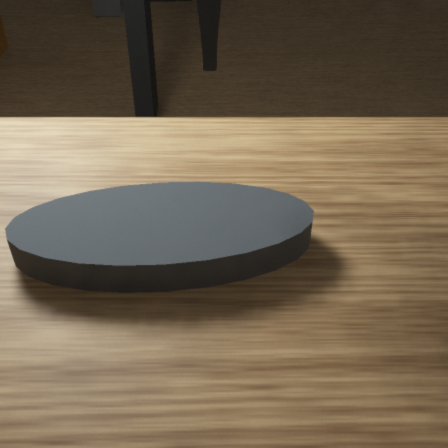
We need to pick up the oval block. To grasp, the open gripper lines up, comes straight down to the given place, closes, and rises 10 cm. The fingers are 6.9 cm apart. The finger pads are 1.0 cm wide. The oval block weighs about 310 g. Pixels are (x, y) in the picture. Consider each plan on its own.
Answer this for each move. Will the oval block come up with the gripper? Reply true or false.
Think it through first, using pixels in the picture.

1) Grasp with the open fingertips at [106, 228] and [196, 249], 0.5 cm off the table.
Way in: a finger hits the oval block at [193, 233].
Answer: false

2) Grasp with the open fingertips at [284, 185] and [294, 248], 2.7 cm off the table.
Way in: clear.
Between the pads: nothing. They close 0.3 cm short of it.
Answer: false
